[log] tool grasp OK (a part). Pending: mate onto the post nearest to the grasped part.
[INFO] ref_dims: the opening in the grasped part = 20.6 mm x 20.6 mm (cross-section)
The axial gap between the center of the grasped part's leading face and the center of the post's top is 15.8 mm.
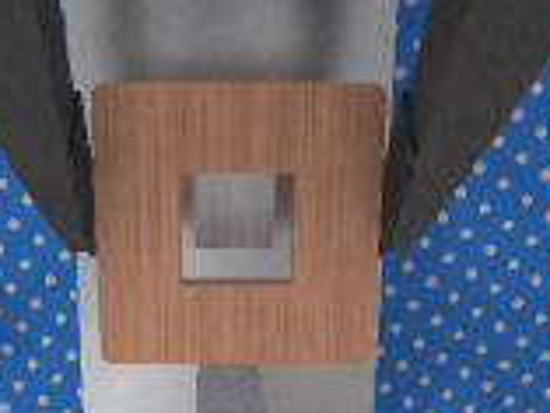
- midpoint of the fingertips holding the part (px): x=236, y=229

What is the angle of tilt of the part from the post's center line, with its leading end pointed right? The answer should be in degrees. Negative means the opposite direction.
0.0
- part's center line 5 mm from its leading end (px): x=237, y=229
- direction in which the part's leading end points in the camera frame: [0.00, -0.31, 0.95]
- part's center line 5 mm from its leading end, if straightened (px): x=237, y=229
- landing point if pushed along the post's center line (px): x=234, y=209
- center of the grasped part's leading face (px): x=236, y=224
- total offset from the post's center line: 0 mm
